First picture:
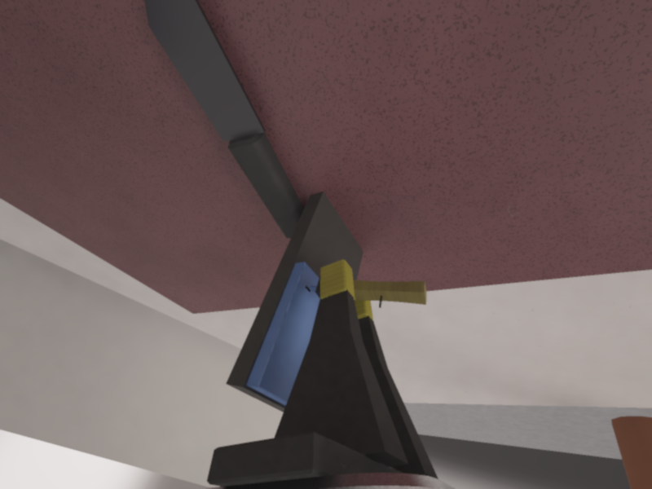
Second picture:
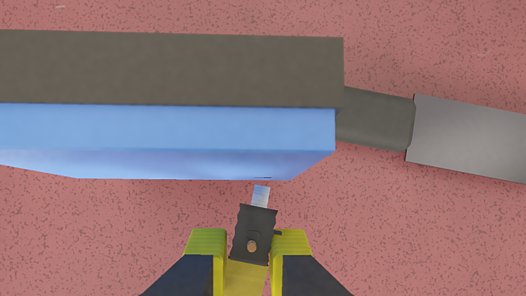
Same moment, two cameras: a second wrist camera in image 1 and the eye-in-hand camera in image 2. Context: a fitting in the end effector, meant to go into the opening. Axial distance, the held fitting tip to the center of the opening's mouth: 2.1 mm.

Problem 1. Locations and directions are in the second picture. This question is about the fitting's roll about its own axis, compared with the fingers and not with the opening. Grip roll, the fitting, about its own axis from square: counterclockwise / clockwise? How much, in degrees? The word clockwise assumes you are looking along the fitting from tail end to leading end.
Unclear from this view: somewhere between 6.0° clockwise and 23.0° counterclockwise. A closer look or another angle would help.
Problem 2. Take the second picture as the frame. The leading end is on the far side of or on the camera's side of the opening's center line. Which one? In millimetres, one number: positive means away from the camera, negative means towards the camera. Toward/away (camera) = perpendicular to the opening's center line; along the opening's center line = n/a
0.0
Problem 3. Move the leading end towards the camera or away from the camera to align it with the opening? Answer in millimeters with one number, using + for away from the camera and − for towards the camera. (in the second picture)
0.0
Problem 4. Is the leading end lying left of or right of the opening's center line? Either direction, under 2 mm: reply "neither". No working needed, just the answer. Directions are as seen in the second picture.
neither
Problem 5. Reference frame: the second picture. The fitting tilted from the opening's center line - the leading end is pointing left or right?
right
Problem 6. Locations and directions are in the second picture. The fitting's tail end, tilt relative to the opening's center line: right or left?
left
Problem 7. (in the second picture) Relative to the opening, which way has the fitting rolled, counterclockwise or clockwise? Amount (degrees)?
Unclear from this view: probably between 22.0° clockwise and 7.0° counterclockwise. A closer look or another angle would help.
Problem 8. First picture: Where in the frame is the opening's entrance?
(308, 288)
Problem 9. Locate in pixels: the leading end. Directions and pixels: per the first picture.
(311, 288)
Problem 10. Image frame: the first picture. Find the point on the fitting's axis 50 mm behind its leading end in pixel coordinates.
(419, 292)
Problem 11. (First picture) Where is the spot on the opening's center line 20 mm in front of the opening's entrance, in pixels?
(343, 286)
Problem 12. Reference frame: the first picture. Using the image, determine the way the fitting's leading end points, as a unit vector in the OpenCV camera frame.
[-0.91, 0.03, 0.41]
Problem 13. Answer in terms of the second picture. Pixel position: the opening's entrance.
(262, 177)
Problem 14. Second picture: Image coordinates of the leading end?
(262, 185)
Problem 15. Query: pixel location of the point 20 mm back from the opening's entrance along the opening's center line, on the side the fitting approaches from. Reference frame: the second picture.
(261, 260)
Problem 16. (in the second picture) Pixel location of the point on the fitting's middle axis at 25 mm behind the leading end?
(242, 288)
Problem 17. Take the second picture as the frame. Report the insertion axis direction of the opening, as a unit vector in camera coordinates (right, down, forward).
[0.01, -0.99, 0.14]
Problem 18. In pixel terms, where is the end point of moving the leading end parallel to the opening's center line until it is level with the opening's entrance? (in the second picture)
(262, 177)
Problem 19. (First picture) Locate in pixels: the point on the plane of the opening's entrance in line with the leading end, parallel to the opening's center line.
(308, 288)
